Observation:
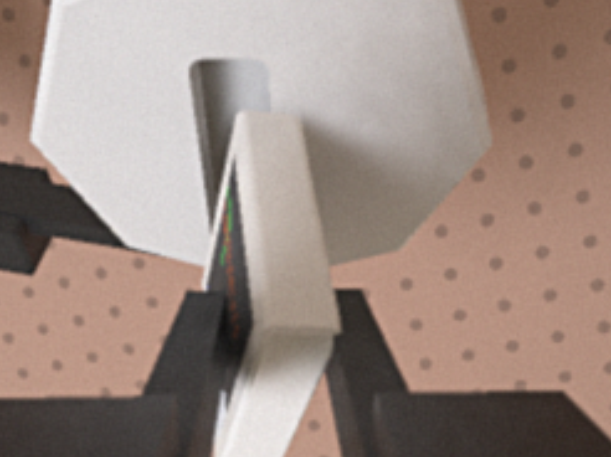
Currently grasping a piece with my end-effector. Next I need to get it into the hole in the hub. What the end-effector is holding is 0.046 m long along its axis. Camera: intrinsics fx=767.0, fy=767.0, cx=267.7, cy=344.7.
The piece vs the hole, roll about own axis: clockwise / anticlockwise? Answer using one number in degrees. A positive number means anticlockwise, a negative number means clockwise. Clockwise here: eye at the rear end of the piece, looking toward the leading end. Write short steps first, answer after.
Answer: Across its leading end, its midline runs from (221, 205) to (269, 209)
Matched to the hole, that would run from (221, 210) to (270, 205)
So it's rolled about 13° clockwise
Final answer: -13
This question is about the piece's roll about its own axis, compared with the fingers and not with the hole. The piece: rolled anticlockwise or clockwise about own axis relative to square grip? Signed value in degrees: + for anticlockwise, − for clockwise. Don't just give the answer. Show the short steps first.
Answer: Across its leading end, its midline runs from (221, 205) to (269, 209)
Square in the fingers, that would run from (221, 209) to (270, 205)
So it's rolled about 12° clockwise
Final answer: -12
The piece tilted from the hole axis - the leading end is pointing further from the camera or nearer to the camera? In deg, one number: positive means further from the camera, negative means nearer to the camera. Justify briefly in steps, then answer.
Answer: Leading end at (245, 207)
30 mm back along its center line: (261, 336)
If it were straight, that would be at (235, 341)
The difference has a component of 5.6 px nearer to the camera
At about 3.19 px/mm, that's 5.6 / 3.19 = 1.8 mm
Its rear end leans asin(1.8 / 30) = 3° that way, so its leading end points further from the camera
Final answer: 3
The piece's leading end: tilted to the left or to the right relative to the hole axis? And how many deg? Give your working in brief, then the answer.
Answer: Leading end at (245, 207)
30 mm back along its center line: (261, 336)
If it were straight, that would be at (235, 341)
The difference has a component of 25.0 px to the right
At about 5.96 px/mm, that's 25.0 / 5.96 = 4.2 mm
Its rear end leans asin(4.2 / 30) = 8° that way, so its leading end points to the left
Final answer: 8 degrees left
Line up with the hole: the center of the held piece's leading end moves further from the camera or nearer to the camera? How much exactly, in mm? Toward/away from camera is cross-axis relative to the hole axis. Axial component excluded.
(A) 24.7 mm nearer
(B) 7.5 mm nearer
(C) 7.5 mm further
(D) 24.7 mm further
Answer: B
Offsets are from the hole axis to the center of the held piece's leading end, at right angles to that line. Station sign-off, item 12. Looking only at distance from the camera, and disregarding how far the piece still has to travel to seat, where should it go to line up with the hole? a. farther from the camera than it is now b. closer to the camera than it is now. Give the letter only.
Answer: b
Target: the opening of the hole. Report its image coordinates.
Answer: (236, 169)
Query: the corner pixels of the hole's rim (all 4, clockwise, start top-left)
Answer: (186, 58), (269, 59), (274, 252), (212, 251)
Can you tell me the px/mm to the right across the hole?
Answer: 5.5
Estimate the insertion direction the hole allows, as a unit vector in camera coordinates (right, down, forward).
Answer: [0.04, -0.85, 0.53]
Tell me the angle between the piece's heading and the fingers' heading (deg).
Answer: 38
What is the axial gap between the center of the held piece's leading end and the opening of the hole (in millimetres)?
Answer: 2.3
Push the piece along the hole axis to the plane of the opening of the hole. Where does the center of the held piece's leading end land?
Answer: (246, 198)
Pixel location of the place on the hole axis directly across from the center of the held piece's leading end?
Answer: (236, 178)
